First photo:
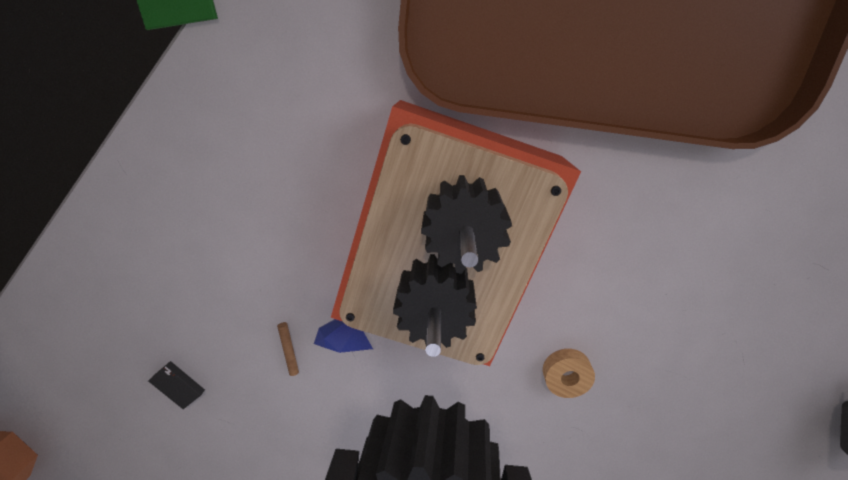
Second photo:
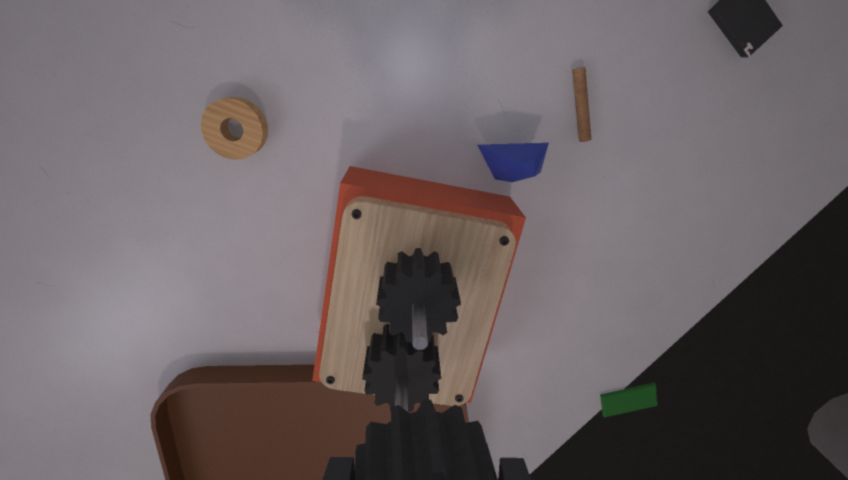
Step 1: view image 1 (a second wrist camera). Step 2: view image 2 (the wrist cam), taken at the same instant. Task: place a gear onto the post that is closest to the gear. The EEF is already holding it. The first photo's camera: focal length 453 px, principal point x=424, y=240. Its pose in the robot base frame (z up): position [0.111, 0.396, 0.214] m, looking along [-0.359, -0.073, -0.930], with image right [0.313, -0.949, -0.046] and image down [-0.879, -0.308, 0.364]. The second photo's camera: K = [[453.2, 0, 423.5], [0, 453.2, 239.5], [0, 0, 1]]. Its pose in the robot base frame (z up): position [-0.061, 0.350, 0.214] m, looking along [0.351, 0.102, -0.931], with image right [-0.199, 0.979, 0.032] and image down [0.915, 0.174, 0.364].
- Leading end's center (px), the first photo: x=431, y=449
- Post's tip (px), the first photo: x=433, y=350
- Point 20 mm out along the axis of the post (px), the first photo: x=431, y=390
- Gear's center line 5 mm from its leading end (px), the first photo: x=429, y=466
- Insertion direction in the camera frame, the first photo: [0.05, -0.36, 0.93]
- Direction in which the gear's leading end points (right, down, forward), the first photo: [0.11, -0.36, 0.93]
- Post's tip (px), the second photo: x=420, y=343
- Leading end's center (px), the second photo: x=422, y=453
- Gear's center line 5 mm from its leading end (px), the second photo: x=423, y=470
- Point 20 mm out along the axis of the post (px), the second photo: x=421, y=382
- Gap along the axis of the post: 0.0439 m
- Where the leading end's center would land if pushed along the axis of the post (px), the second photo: x=418, y=348
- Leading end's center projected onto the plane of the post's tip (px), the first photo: x=435, y=345
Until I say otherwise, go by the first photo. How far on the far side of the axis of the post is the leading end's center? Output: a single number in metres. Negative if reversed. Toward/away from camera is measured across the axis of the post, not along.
-0.0020
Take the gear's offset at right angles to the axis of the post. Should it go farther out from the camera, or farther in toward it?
Farther out from the camera, 2.0 mm.
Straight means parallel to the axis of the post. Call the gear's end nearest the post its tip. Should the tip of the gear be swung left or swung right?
It should be swung left.
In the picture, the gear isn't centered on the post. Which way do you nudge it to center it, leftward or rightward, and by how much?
Leftward, 0.8 mm
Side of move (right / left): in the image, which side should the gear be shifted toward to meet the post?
Left
